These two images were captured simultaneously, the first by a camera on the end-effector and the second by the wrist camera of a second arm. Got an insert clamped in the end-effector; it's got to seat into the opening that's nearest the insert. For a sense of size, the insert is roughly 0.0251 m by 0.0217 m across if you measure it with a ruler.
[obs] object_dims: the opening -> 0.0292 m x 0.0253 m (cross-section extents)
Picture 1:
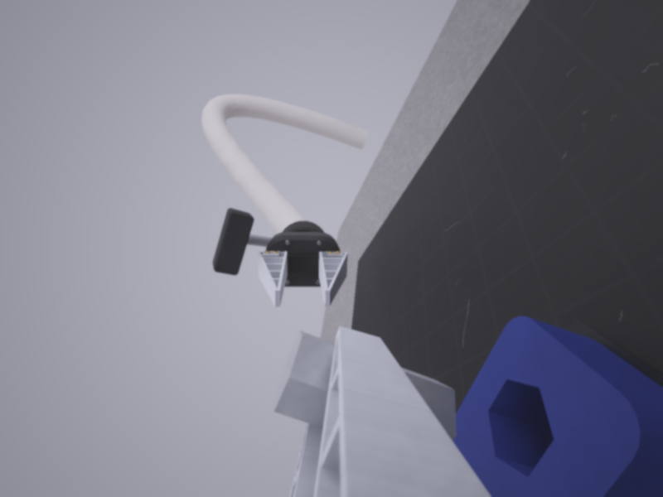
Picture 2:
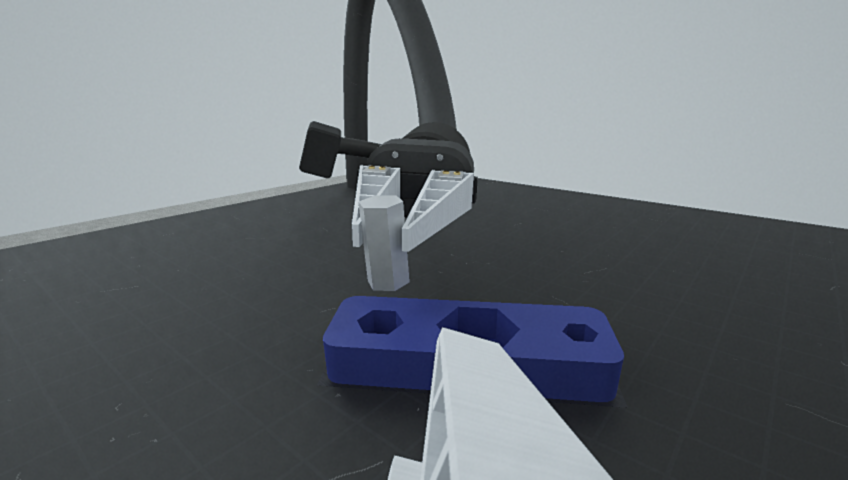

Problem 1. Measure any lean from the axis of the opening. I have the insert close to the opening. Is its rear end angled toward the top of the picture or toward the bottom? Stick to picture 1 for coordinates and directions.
Top
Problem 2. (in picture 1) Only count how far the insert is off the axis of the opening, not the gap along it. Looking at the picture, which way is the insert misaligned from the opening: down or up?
Down
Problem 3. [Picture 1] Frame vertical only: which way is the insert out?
Toward the bottom
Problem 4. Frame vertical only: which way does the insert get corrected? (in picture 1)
Toward the top
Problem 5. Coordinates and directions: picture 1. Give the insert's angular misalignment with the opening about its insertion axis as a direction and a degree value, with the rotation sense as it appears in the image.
clockwise 3 deg
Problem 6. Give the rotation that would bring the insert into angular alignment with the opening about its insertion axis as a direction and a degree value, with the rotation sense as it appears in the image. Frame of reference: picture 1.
anticlockwise 3 deg
